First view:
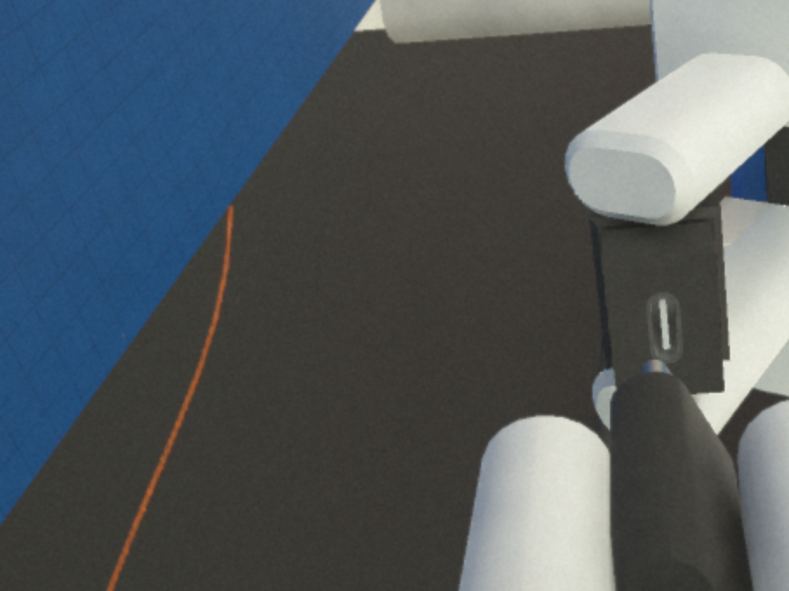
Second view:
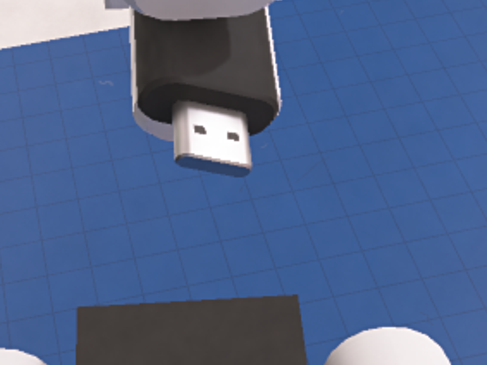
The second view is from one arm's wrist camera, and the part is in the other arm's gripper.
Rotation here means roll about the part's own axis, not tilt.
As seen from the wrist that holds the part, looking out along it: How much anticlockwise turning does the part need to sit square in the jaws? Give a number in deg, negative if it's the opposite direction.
-24

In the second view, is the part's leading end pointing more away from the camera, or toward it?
Toward

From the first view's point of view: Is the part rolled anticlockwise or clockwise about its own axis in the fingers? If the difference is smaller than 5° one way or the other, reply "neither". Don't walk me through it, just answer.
Anticlockwise

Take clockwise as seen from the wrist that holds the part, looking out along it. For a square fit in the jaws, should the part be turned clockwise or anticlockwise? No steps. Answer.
Clockwise
